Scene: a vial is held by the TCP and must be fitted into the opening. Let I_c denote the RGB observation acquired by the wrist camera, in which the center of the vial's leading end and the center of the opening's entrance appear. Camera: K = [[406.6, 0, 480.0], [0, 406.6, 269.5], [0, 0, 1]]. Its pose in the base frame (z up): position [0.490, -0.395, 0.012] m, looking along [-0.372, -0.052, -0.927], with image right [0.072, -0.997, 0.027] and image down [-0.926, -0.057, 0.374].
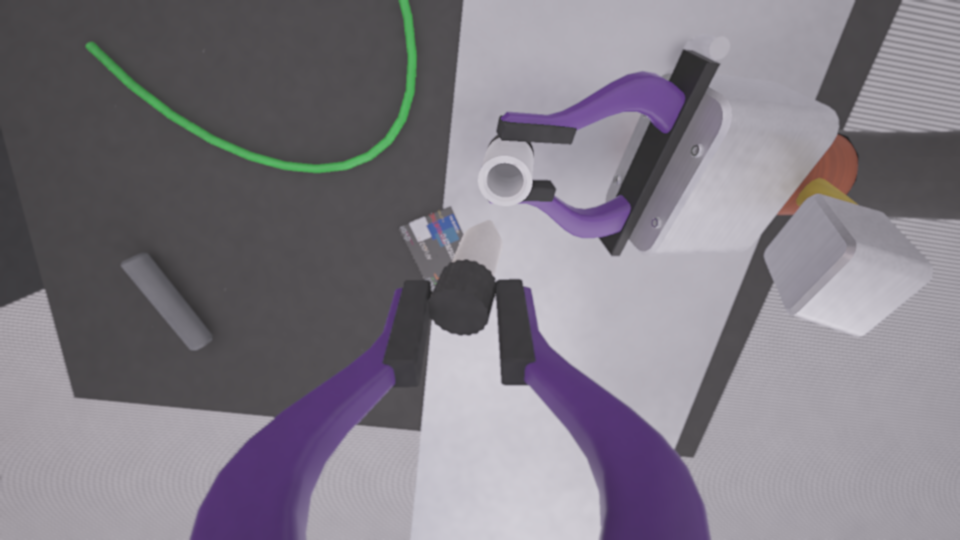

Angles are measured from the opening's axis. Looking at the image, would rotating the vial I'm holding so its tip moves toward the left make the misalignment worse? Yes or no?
No

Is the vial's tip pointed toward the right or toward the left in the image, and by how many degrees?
Toward the right, 4°

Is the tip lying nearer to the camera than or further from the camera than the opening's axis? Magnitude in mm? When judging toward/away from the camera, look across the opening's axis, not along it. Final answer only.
further, 5.8 mm

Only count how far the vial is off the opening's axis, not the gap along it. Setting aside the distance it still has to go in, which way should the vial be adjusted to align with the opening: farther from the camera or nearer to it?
Nearer

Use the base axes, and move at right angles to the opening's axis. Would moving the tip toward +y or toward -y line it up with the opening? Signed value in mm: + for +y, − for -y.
-2.7

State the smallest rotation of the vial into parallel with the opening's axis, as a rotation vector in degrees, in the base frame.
[3, 1, 1]

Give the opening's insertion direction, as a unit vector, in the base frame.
[0.27, -0.14, -0.95]

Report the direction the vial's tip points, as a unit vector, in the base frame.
[0.28, -0.20, -0.94]

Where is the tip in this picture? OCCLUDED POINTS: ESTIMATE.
(489, 224)

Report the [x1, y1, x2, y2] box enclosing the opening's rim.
[486, 163, 523, 199]

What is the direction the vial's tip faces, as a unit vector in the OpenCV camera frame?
[0.19, -0.60, 0.78]

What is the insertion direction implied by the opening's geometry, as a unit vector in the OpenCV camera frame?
[0.13, -0.60, 0.79]

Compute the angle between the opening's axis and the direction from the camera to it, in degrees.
25°

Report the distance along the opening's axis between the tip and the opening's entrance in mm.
20.5 mm

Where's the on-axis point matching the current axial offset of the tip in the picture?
(499, 209)

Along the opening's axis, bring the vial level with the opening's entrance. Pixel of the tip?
(495, 195)

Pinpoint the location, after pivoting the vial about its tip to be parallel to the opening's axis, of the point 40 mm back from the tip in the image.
(470, 307)
